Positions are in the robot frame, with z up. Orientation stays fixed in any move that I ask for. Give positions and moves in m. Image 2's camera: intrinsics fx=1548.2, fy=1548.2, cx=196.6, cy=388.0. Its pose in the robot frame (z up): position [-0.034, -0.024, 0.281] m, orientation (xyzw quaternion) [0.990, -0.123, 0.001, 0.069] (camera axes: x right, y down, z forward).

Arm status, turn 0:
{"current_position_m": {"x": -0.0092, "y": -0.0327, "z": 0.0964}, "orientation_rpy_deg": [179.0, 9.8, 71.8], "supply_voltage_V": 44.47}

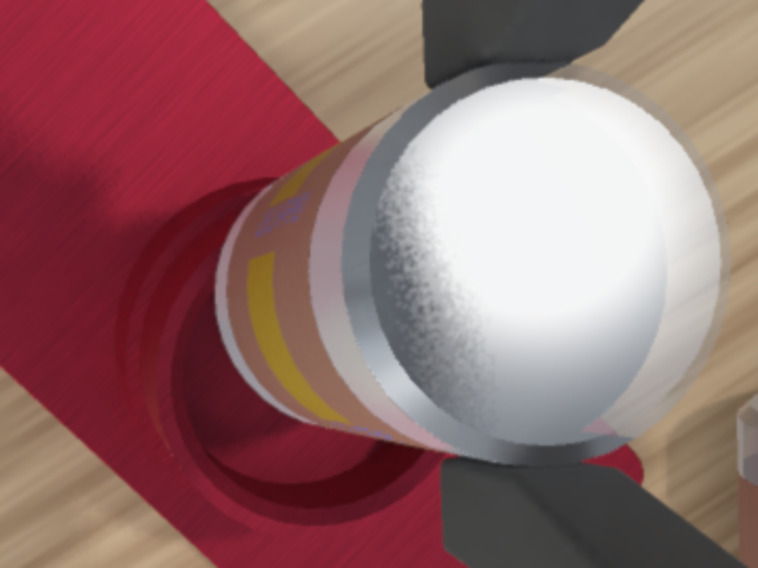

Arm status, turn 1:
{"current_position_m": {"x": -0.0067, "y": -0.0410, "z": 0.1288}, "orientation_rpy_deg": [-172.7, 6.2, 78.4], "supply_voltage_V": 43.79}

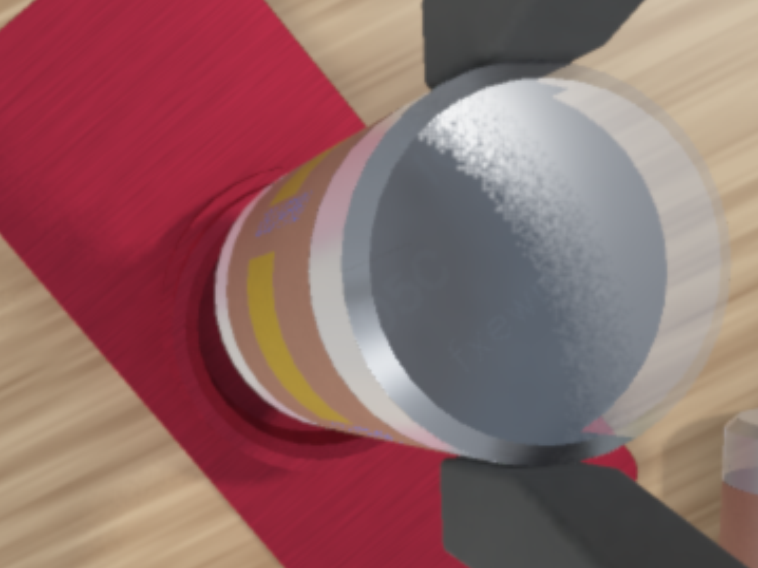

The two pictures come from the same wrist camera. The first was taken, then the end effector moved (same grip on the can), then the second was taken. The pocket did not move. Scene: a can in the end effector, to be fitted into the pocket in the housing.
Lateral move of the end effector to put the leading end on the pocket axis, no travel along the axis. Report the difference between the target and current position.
{"x": -0.0014, "y": -0.0078, "z": 0.0000}
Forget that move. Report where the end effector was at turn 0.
{"x": -0.0092, "y": -0.0327, "z": 0.0964}
